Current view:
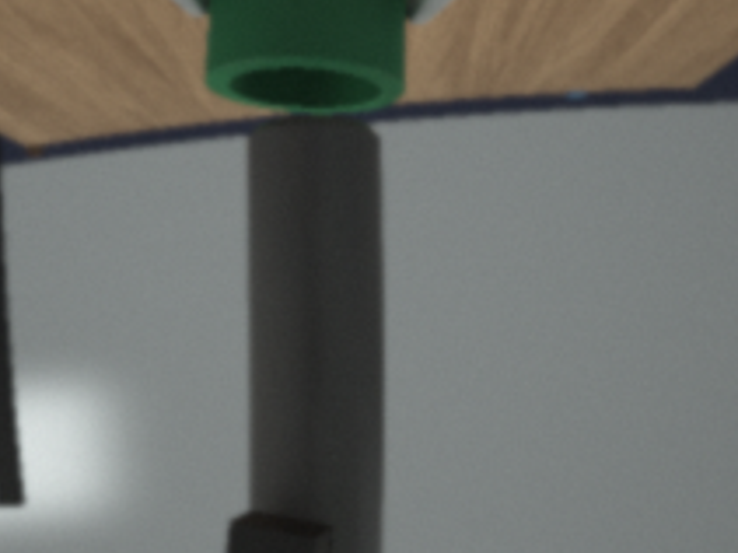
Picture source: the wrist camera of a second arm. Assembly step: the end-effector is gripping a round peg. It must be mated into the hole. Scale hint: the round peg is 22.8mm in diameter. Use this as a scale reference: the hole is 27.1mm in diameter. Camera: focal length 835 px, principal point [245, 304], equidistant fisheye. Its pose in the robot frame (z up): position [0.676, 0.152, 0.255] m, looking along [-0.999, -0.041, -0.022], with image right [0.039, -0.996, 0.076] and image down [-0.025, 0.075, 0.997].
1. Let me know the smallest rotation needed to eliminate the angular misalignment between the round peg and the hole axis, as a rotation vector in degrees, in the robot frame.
[-3, -2, 0]
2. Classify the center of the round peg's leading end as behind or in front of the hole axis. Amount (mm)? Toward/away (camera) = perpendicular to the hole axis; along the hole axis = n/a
Hard to tell from this view: probably between 7.0 mm in front and 3.0 mm behind. A closer look or another angle would help.
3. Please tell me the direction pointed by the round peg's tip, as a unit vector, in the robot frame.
[-0.01, -0.07, -1.00]
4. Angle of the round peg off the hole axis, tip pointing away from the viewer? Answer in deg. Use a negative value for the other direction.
2
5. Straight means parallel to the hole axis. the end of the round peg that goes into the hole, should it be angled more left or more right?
right
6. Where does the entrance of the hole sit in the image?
[304, 89]
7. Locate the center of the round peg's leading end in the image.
[313, 128]
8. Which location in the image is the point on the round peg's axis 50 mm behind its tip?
[316, 426]
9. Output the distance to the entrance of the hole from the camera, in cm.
14.9 cm
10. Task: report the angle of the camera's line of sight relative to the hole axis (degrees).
75°
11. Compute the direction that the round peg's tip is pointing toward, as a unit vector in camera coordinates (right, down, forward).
[0.00, -1.00, 0.04]
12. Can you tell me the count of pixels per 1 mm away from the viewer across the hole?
1.5
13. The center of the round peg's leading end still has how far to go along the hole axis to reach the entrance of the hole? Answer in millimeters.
8.2 mm
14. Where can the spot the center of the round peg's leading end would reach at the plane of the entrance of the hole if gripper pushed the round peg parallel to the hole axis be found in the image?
[315, 82]
